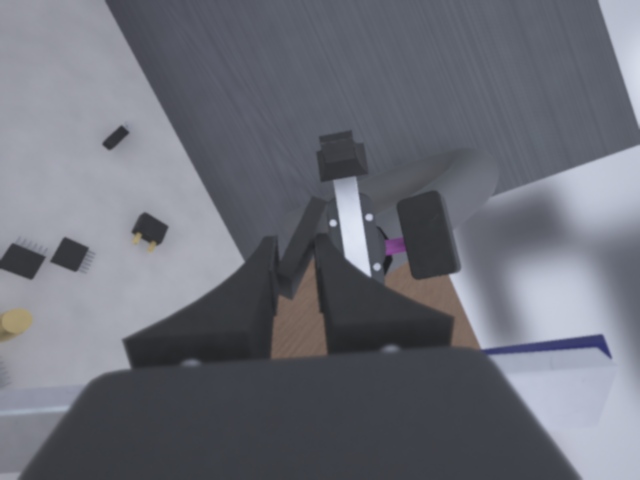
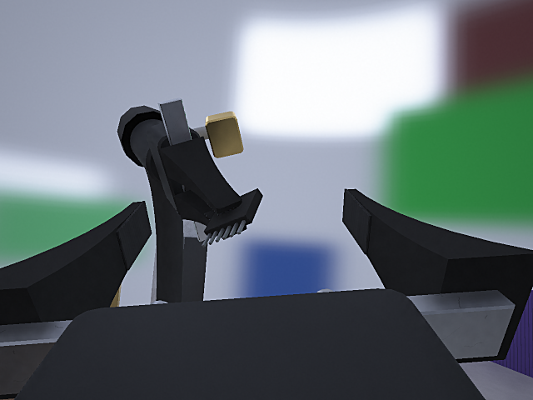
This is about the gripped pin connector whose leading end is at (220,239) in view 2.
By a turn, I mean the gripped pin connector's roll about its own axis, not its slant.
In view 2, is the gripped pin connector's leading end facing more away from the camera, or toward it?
Toward
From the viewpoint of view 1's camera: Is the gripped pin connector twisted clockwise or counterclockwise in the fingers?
Clockwise
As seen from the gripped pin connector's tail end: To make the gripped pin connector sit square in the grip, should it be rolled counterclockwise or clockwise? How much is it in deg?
26° counterclockwise
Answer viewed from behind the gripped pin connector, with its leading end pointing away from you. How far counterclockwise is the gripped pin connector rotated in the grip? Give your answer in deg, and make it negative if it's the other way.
-26
